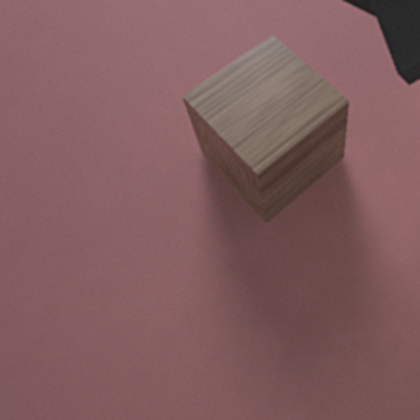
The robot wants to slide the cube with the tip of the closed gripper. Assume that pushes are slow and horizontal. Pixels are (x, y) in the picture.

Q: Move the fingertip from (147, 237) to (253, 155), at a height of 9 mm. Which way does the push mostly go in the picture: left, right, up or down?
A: right

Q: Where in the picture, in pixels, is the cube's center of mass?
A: (269, 129)

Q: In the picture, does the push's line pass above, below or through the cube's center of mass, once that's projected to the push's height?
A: Through it

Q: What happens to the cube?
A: It slides along with almost no turn.
